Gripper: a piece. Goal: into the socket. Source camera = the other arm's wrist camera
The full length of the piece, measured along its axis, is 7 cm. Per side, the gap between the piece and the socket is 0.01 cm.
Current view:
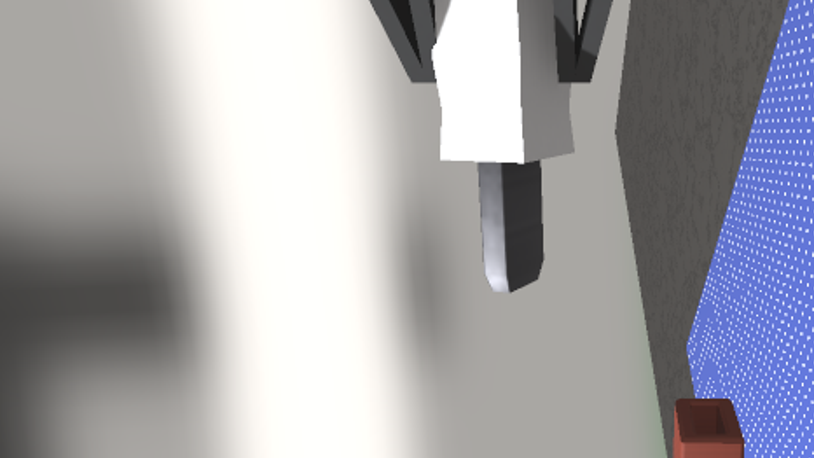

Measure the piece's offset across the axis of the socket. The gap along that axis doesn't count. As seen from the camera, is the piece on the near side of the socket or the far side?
far

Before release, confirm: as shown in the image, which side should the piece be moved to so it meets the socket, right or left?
Right

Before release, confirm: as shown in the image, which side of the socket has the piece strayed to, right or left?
Left
